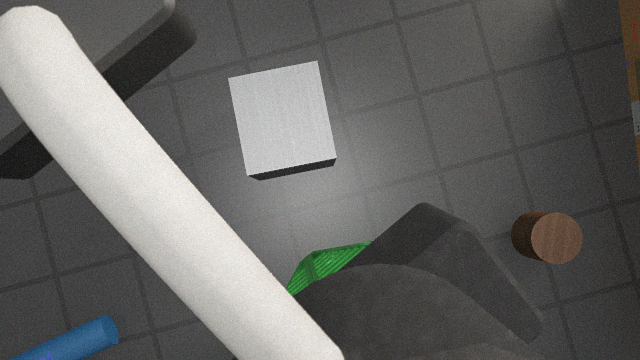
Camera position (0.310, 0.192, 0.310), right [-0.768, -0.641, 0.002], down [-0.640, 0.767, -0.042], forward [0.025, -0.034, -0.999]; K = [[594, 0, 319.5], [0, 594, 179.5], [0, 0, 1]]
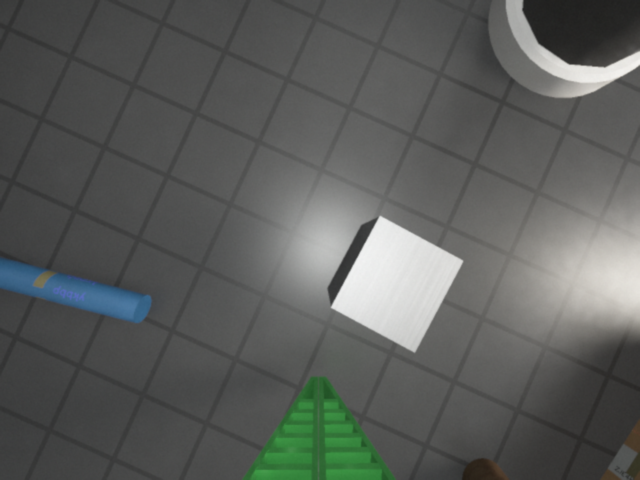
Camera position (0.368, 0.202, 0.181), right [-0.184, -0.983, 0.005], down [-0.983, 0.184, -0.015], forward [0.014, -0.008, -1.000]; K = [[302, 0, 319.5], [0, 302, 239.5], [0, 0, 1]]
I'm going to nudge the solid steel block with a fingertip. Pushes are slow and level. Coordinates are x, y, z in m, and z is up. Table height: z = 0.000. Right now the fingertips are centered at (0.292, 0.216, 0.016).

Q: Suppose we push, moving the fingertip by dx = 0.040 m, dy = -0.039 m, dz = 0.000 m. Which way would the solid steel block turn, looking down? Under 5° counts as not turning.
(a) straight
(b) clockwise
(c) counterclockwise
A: c
